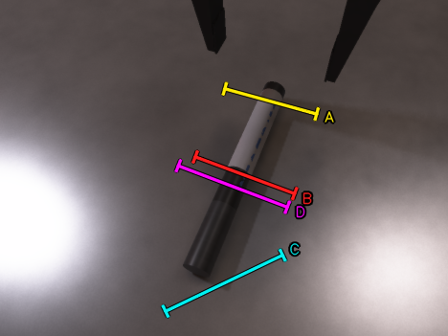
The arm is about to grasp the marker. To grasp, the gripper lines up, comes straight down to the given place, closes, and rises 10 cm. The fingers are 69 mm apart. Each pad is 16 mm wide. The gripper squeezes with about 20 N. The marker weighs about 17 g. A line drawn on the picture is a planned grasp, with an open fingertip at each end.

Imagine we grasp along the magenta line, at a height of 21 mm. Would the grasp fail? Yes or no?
Yes
